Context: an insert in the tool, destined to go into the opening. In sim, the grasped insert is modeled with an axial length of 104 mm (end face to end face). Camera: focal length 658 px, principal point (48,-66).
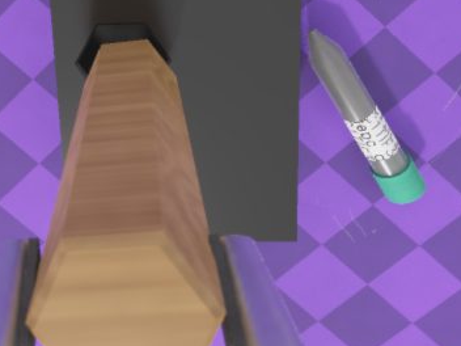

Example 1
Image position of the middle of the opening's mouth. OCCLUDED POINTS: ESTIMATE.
(122,62)

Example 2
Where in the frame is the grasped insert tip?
(129,79)

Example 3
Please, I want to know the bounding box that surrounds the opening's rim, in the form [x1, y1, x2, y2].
[80, 25, 165, 98]

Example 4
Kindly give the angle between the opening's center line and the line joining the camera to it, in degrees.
25 deg

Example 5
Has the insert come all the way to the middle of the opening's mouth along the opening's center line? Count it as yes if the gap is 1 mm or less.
No

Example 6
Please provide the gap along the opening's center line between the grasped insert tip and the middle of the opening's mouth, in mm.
6 mm

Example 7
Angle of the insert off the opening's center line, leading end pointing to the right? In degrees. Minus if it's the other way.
+2

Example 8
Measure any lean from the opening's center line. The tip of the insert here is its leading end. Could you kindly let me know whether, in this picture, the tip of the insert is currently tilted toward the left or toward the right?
The tip is tilted toward the right.

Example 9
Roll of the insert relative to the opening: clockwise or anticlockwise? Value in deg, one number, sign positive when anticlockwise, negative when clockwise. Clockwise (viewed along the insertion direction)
+5

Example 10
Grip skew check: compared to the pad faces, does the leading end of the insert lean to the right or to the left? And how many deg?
Right, 3 deg

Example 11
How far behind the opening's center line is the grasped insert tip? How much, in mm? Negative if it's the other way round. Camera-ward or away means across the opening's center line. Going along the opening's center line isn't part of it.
+3

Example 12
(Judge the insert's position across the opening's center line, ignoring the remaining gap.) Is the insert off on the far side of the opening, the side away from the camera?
Yes

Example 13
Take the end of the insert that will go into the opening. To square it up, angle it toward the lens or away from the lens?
Toward the lens

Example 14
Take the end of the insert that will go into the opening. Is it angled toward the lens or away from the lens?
Away from the lens
